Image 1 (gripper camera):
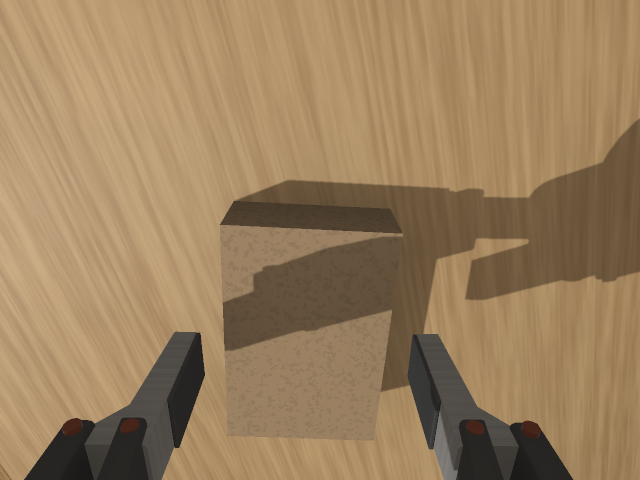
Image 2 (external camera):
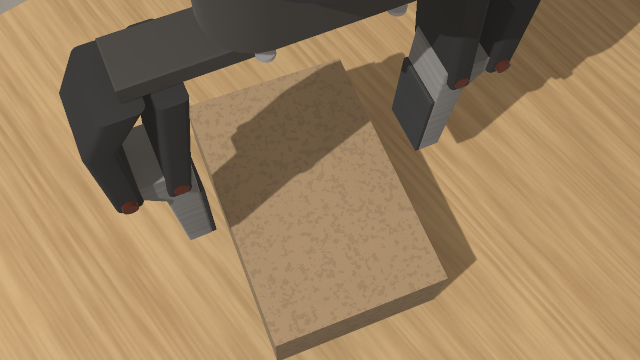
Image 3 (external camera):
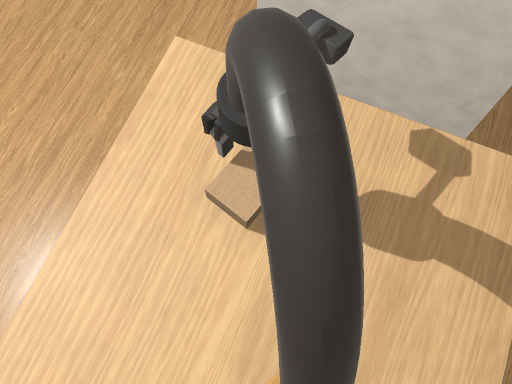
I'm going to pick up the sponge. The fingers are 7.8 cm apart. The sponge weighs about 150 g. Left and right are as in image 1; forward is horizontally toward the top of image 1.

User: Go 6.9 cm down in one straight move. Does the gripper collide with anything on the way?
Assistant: Yes
